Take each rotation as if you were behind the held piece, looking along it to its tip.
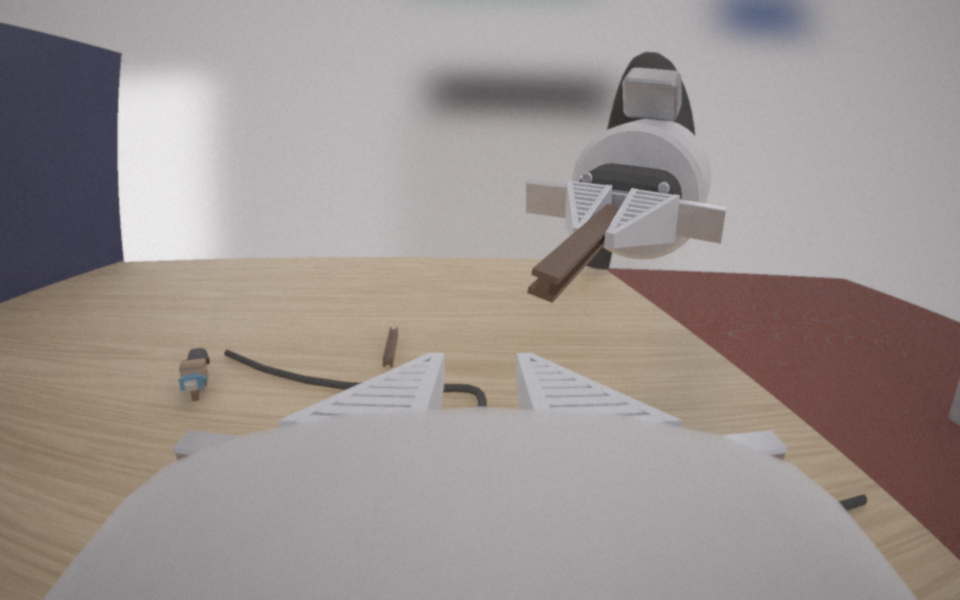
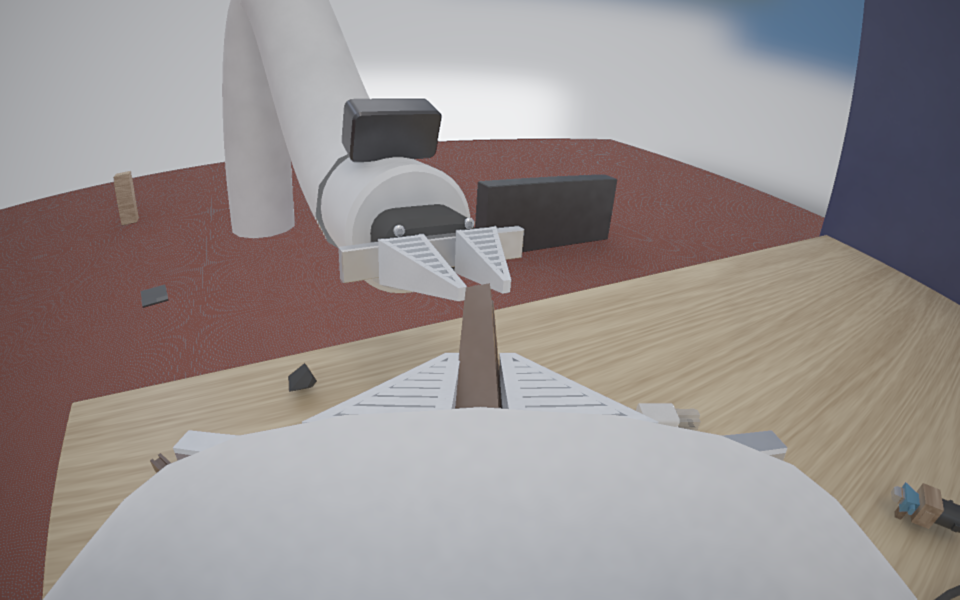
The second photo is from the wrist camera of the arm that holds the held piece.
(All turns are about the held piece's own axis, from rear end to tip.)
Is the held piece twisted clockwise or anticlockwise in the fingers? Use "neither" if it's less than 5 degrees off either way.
anticlockwise
